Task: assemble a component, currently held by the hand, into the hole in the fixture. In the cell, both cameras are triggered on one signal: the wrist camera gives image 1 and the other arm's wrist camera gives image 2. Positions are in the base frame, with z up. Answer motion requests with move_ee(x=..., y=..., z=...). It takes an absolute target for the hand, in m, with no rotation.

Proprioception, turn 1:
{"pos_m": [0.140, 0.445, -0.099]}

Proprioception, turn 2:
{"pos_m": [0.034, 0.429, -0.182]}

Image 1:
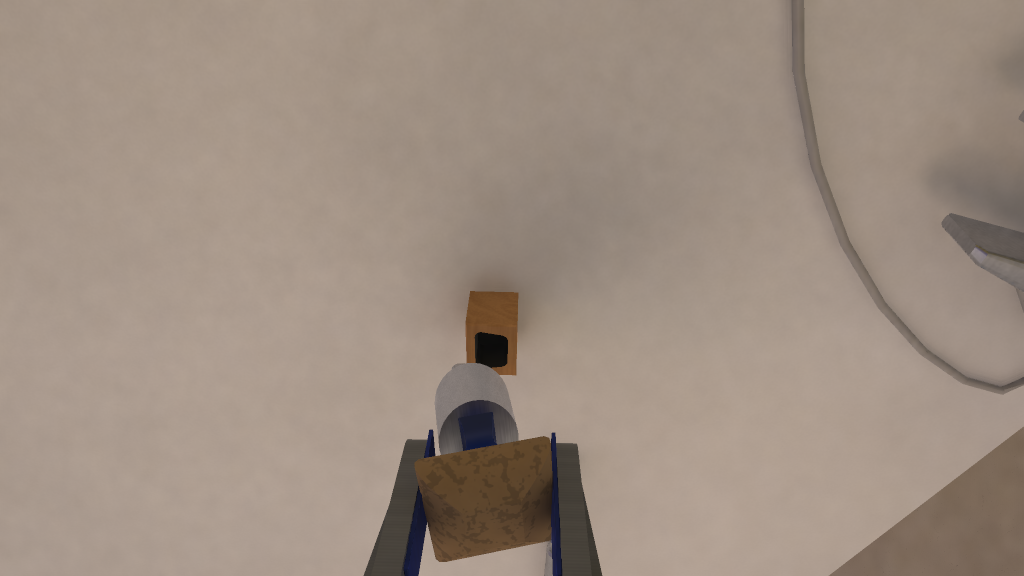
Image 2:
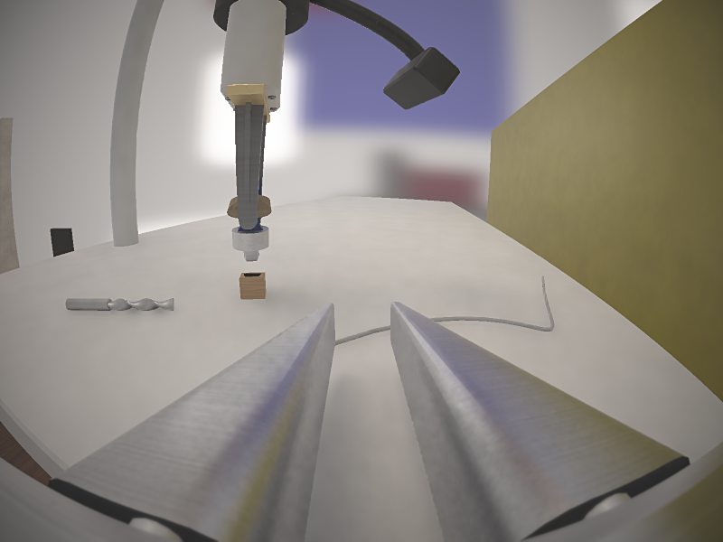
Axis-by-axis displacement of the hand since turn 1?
[-0.106, -0.016, -0.083]
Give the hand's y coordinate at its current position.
0.429
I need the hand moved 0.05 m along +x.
move_ee(x=0.084, y=0.429, z=-0.182)
